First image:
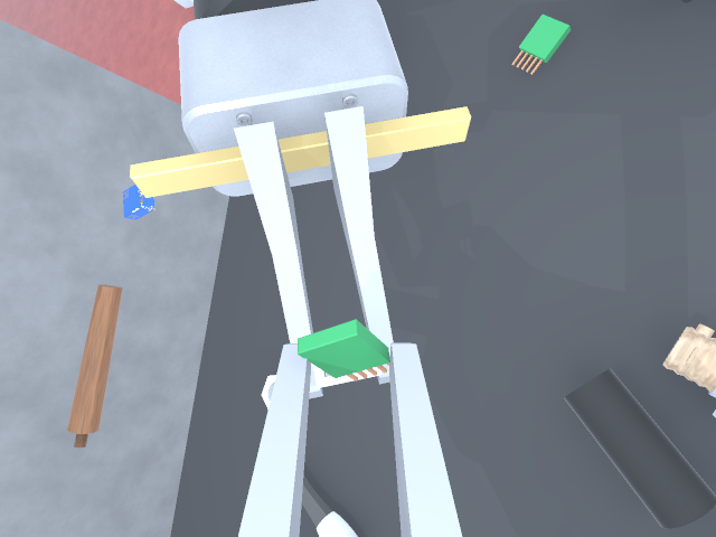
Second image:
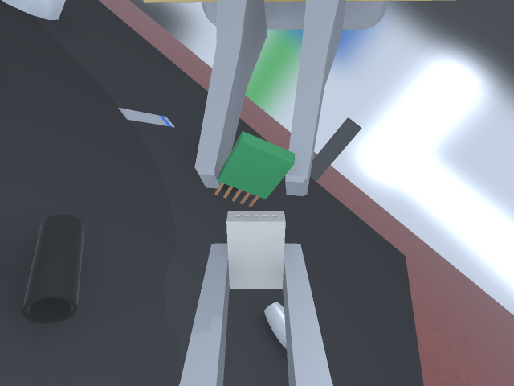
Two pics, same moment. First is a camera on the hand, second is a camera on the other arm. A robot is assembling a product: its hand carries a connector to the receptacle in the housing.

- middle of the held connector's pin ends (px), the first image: x=375, y=373
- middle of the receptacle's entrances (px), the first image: x=347, y=369
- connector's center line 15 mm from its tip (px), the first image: x=344, y=350
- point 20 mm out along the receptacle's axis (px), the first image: x=346, y=366
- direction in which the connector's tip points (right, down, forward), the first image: [0.47, 0.50, 0.73]
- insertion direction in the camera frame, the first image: [-0.01, 0.25, 0.97]
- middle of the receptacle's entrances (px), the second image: x=256, y=216
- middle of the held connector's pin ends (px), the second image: x=233, y=200
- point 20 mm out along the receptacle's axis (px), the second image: x=256, y=147
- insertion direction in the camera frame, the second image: [0.00, 0.89, 0.45]
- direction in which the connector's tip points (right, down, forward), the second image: [-0.41, 0.56, 0.72]
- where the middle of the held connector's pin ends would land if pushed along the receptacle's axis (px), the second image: x=233, y=211
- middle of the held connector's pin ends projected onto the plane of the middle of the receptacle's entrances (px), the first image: x=374, y=374
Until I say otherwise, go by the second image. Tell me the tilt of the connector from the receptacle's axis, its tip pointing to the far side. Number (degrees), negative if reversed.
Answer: 26
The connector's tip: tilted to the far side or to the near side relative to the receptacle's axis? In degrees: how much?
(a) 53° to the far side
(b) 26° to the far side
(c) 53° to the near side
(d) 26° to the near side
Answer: b
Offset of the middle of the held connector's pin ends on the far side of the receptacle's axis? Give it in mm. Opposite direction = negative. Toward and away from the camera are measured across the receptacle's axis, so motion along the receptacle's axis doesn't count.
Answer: 2.7
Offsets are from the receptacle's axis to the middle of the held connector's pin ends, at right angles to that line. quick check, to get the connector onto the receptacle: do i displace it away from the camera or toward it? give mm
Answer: toward the camera, 2.7 mm
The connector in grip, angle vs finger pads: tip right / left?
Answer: left
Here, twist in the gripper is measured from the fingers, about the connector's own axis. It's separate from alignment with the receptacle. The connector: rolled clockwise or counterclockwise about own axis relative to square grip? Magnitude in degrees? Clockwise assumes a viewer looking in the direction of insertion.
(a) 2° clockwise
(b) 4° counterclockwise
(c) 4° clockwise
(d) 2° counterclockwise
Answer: b
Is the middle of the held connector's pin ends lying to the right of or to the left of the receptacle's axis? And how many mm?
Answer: 6.2 mm left
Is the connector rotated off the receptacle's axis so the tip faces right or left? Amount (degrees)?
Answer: 23° left
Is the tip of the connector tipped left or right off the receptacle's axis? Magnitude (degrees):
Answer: 23° left
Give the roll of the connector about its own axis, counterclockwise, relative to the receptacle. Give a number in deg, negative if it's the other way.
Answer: -2
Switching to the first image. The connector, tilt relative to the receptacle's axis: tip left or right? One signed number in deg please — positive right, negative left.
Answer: 29
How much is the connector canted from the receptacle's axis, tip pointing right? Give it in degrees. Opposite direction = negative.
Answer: 29
